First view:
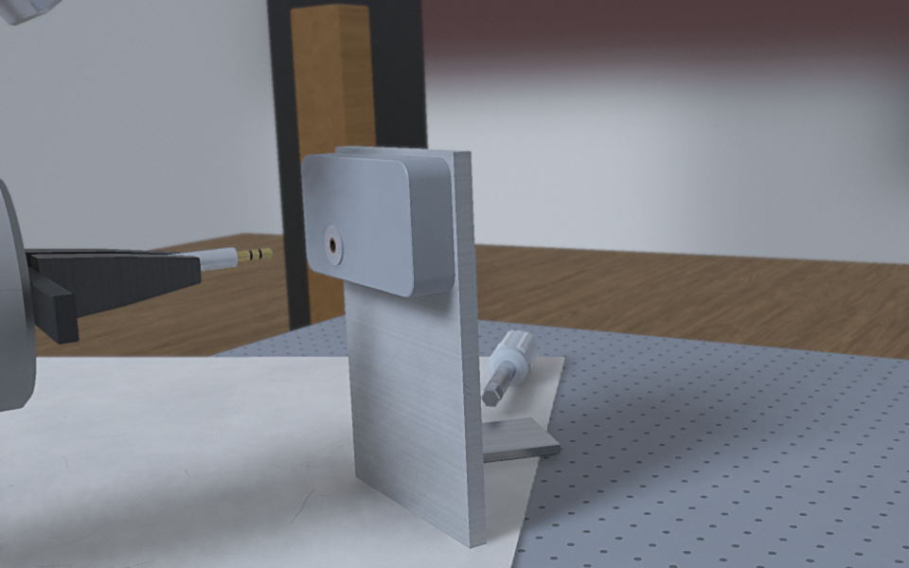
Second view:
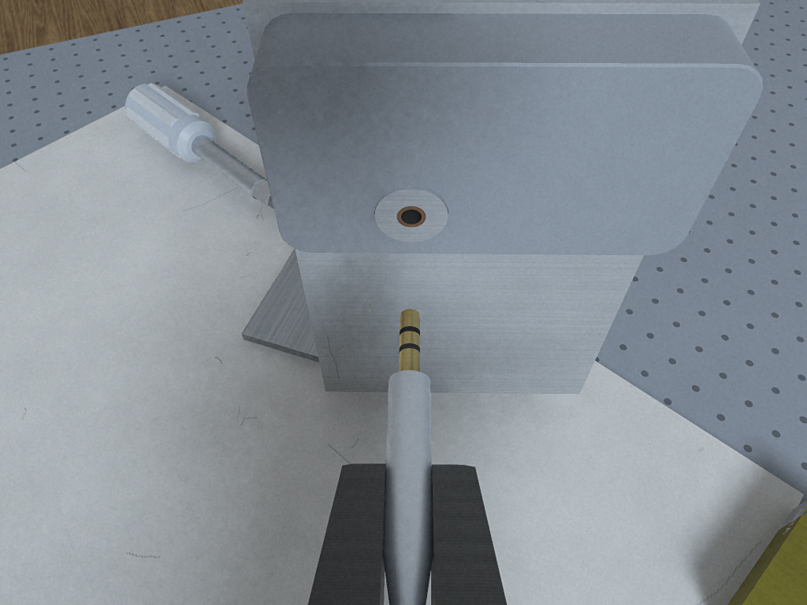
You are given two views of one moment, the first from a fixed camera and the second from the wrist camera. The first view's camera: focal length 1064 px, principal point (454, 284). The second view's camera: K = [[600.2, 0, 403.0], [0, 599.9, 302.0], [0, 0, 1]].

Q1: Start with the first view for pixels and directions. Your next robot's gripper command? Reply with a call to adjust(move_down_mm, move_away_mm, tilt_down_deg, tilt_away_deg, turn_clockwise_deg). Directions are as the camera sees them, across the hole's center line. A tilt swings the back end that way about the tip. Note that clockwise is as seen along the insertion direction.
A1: adjust(0.0, -0.1, 0, 0, 0)
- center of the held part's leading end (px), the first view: (271, 252)
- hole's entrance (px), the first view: (332, 245)
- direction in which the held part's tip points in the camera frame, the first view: [0.85, -0.13, 0.51]
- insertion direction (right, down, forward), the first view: [0.85, -0.13, 0.51]
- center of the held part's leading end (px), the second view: (410, 312)
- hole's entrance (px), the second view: (411, 216)
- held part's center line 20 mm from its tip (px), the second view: (409, 414)
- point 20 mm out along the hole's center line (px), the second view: (410, 293)
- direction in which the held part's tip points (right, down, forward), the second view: [0.01, -0.79, 0.61]
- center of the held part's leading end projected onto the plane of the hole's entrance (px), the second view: (410, 216)
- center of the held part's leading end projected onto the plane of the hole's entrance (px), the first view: (332, 245)
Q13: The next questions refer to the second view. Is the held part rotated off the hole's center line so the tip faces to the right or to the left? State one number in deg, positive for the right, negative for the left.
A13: 0
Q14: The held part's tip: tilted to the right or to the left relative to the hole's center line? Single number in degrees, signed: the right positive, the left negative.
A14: 0
